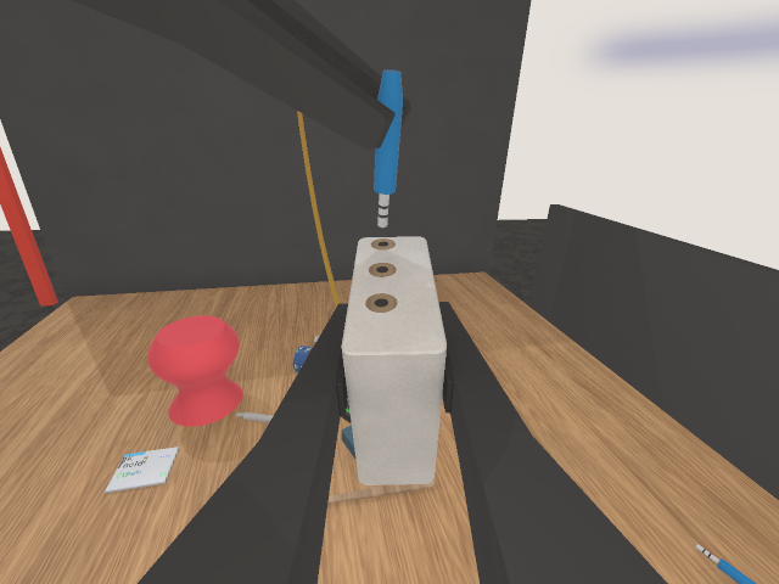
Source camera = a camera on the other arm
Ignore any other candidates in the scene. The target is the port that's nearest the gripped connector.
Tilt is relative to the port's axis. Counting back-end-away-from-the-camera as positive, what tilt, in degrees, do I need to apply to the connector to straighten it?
5.7 degrees

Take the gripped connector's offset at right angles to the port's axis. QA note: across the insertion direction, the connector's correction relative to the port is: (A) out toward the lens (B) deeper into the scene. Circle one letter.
B

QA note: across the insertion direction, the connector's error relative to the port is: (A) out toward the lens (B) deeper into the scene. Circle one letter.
A

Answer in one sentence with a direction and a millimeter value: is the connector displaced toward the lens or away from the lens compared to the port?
It is displaced 3.9 mm toward the lens.

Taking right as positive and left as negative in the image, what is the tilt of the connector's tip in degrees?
-4.9°

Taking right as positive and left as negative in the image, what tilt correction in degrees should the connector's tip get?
4.9°
